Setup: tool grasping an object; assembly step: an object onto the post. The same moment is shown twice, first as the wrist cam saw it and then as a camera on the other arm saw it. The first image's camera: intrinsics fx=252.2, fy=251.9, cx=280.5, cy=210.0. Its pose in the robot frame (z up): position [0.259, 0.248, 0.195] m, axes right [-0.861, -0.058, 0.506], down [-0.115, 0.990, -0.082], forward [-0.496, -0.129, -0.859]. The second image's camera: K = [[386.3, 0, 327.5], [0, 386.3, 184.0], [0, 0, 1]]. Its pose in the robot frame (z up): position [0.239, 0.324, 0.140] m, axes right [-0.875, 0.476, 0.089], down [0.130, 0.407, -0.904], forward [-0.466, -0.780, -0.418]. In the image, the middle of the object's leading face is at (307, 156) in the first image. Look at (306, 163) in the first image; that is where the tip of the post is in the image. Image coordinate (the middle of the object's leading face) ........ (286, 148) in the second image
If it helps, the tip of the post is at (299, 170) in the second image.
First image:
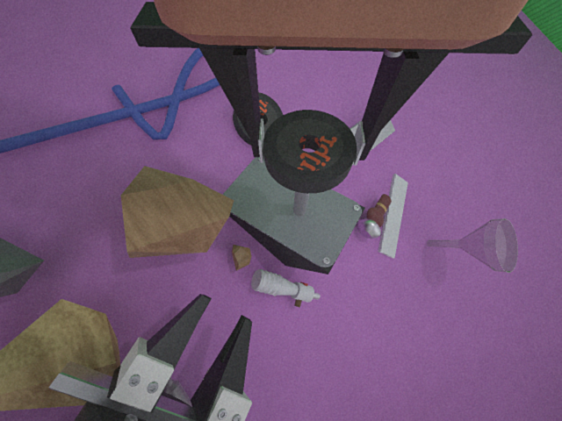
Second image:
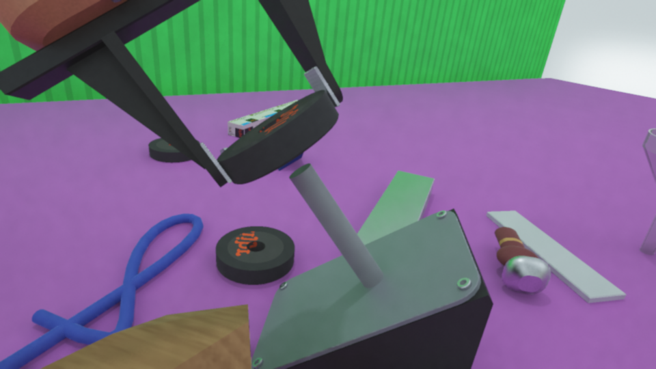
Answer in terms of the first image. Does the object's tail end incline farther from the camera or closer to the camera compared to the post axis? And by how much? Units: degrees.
closer, 1°
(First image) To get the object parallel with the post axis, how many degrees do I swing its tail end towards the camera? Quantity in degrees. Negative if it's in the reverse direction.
-1
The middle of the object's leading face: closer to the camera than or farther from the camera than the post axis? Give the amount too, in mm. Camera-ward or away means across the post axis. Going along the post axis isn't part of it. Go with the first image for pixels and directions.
closer, 3.9 mm
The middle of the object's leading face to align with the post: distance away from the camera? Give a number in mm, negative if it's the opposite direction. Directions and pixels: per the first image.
3.9
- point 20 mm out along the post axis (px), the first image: (309, 137)
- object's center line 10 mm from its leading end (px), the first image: (309, 143)
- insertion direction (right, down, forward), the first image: [0.00, 0.46, 0.89]
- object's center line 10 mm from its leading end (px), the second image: (270, 124)
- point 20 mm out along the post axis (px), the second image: (269, 126)
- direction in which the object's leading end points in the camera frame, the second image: [0.51, 0.80, 0.32]
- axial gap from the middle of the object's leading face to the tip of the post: 10.6 mm
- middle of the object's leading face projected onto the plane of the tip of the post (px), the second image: (302, 171)
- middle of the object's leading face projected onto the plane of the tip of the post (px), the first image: (305, 169)
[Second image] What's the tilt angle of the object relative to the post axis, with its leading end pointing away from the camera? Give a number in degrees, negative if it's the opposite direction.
1
